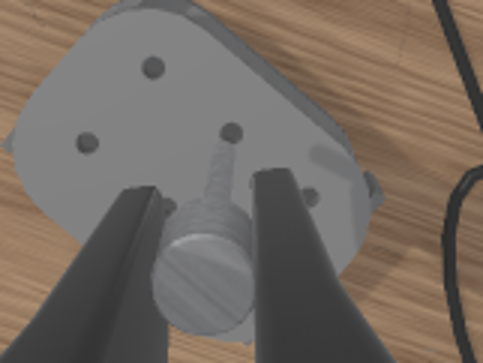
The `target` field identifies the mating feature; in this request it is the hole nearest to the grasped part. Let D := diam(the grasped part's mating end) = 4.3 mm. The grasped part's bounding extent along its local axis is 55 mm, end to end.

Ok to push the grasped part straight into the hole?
Not yet. Tilt the grasped part's tail end 2 degrees right, pivoting on its tip. Move the grasped part 1.5 mm right and 5.6 mm farther from the camera. Then guide it straight in.
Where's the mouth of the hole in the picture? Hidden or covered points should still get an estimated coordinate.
(231, 134)
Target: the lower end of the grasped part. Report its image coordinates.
(224, 152)
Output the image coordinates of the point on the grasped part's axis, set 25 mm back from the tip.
(216, 201)
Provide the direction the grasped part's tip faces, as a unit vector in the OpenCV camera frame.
[0.04, -0.15, 0.99]
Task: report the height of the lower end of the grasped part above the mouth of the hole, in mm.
29.5
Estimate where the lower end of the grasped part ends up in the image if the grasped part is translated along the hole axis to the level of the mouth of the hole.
(225, 109)
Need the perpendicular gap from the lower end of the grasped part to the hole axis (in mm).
5.8
